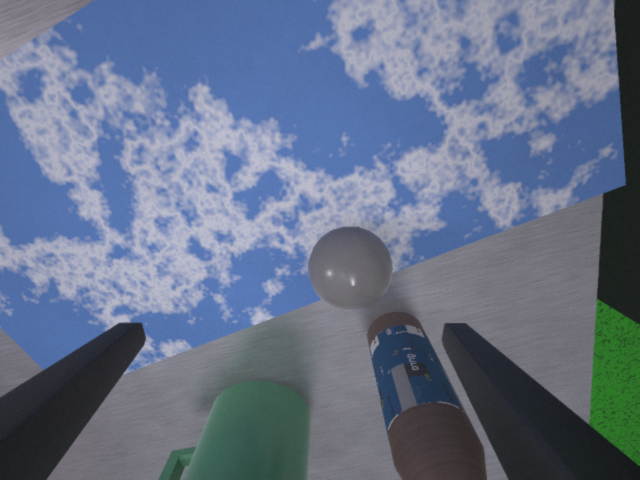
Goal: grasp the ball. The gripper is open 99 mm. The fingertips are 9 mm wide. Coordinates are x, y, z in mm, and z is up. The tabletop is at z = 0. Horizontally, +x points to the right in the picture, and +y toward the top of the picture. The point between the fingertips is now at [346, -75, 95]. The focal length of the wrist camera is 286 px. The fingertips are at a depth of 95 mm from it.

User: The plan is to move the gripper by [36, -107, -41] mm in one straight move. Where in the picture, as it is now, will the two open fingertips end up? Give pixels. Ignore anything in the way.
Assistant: [283, 434] and [449, 435]

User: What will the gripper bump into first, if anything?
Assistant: The bottle
